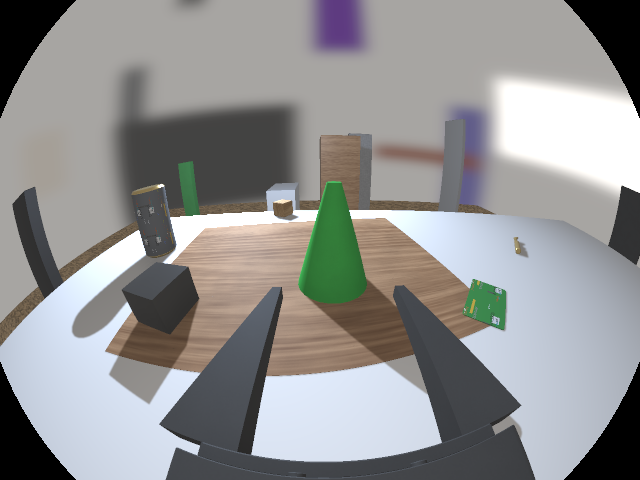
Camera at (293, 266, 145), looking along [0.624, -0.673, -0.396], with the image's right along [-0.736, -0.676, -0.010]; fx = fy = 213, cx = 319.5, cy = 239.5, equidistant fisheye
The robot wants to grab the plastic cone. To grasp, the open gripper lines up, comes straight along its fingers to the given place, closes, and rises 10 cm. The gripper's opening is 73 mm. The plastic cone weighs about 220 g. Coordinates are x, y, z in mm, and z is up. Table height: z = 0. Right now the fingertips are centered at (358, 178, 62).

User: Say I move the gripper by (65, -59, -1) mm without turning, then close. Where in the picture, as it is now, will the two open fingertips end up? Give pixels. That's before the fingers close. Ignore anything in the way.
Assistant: (288, 239) and (360, 239)

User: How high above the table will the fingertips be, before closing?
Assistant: 61 mm

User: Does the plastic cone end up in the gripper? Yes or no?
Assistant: No
